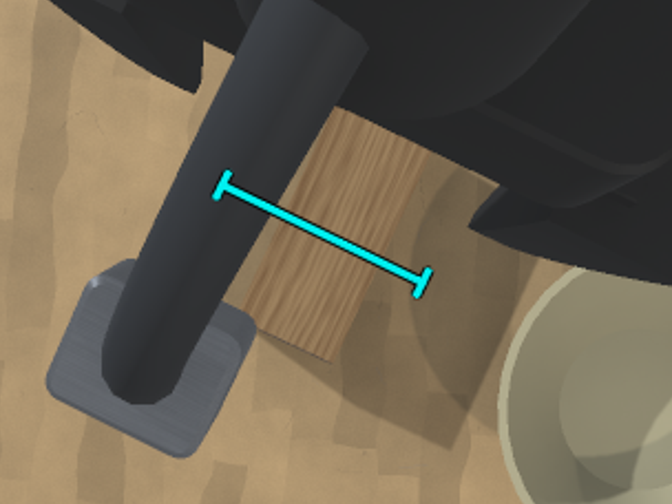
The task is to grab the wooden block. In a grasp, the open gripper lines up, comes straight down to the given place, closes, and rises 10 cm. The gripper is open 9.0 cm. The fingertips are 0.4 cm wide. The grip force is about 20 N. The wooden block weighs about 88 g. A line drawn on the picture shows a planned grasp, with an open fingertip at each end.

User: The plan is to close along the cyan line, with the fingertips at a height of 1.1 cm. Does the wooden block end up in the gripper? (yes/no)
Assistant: yes
